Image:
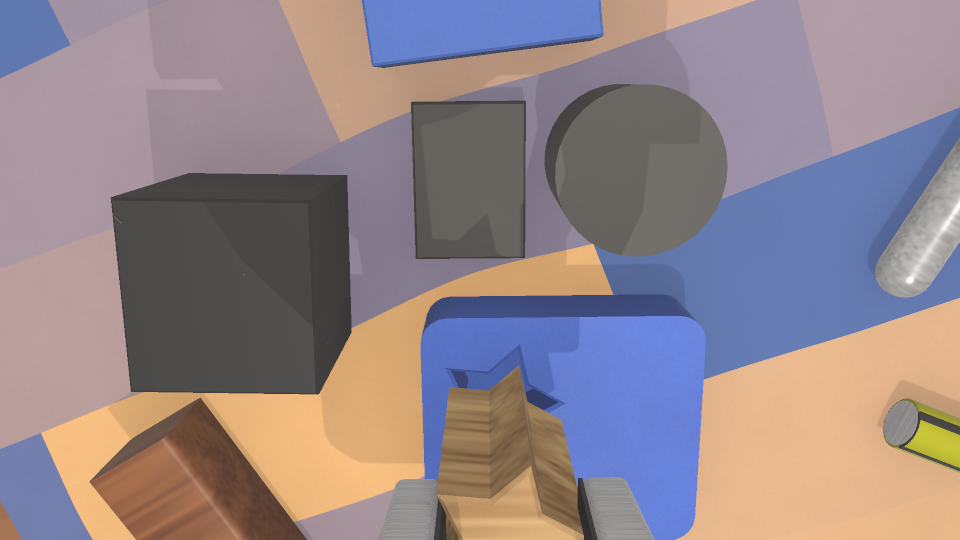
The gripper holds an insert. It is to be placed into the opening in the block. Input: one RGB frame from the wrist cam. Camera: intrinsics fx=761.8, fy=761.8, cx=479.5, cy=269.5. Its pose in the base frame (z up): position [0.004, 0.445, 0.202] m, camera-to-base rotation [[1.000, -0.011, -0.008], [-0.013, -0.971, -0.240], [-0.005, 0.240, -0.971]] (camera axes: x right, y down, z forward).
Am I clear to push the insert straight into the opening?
Yes. It's lined up and straight, so push it straight in.
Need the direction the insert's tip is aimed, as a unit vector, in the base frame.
[0.00, -0.01, -1.00]
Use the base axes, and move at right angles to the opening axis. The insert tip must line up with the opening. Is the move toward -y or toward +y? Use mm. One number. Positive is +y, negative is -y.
0.1
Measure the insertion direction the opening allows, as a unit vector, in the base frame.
[0.00, 0.00, -1.00]
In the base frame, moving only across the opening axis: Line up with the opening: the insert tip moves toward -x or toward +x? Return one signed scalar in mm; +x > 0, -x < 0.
0.0
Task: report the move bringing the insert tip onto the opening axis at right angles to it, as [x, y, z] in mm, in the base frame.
[0.0, 0.1, 0.0]
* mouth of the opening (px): [499, 404]
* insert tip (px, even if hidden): [499, 419]
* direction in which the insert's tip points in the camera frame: [0.01, -0.23, 0.97]
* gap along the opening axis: 8.9 mm
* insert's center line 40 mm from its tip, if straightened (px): [504, 507]
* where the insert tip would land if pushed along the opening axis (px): [499, 404]
